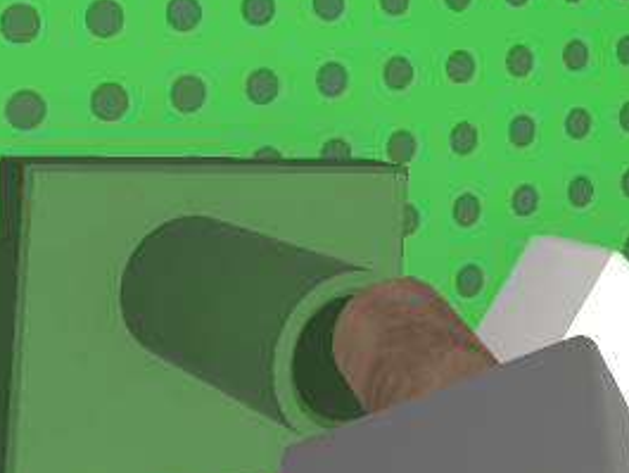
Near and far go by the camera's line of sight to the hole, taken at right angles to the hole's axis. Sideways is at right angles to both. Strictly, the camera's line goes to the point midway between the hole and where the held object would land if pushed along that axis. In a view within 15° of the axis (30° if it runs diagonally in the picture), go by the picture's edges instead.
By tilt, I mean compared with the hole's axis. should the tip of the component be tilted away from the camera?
no
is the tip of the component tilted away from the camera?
yes
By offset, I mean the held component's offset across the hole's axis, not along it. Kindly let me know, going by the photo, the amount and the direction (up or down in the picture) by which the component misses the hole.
Up, 3.0 mm
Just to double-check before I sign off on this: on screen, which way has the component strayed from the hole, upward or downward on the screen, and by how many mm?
Upward, 3.0 mm
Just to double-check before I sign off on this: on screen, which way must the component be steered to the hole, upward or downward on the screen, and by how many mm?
Downward, 3.0 mm
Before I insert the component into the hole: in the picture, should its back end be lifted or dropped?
Lifted
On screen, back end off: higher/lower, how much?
Lower, 16°
